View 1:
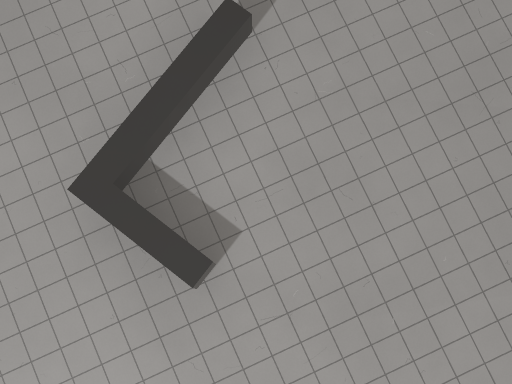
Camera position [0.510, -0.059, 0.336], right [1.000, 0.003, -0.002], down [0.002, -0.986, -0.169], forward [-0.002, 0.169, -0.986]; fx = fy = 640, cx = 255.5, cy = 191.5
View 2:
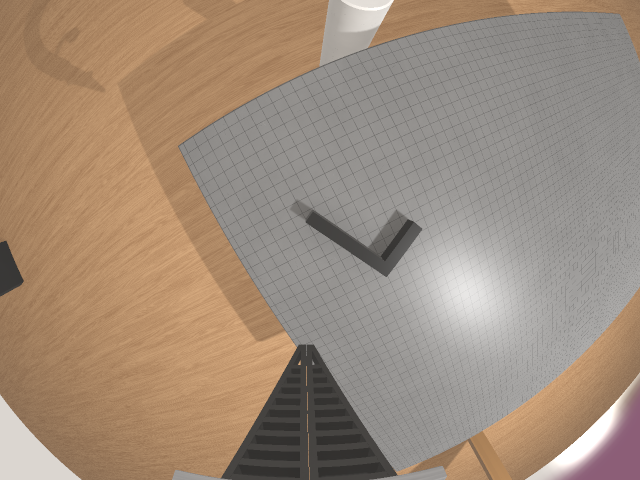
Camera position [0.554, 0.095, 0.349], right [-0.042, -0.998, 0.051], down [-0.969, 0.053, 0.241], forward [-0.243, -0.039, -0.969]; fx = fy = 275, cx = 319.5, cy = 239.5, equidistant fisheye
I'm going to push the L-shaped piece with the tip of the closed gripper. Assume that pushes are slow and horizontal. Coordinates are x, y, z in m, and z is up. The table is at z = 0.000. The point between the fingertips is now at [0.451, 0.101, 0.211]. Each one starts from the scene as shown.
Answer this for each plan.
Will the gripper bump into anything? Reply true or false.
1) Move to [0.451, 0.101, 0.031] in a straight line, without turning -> false
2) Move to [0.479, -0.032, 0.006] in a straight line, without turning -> true
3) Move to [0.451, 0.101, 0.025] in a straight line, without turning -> false
